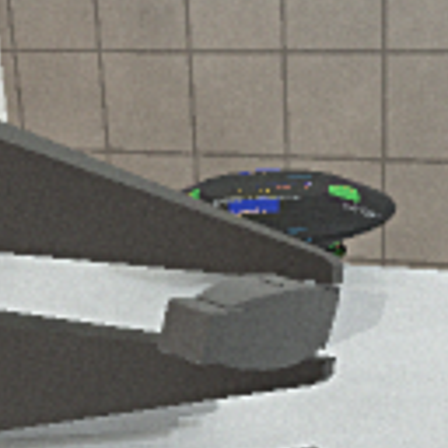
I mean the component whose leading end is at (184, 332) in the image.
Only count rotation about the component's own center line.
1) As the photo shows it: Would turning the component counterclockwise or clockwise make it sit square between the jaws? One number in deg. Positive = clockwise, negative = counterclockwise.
-10
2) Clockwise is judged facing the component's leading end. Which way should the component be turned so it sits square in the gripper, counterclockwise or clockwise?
counterclockwise
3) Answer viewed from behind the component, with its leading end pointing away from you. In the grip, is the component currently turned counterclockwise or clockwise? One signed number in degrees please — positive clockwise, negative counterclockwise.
-10
